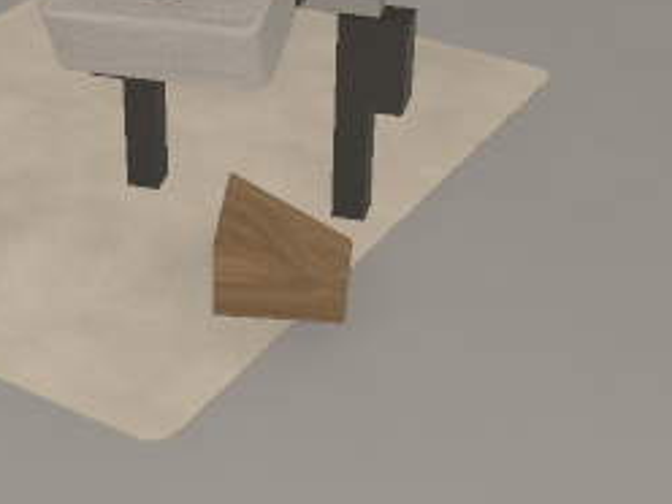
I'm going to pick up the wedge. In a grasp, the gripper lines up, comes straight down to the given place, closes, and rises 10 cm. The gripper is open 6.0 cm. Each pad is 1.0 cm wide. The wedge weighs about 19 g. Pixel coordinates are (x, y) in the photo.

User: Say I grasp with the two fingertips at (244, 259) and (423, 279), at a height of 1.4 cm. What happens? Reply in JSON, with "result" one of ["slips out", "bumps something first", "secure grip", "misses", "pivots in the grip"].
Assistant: {"result": "bumps something first"}
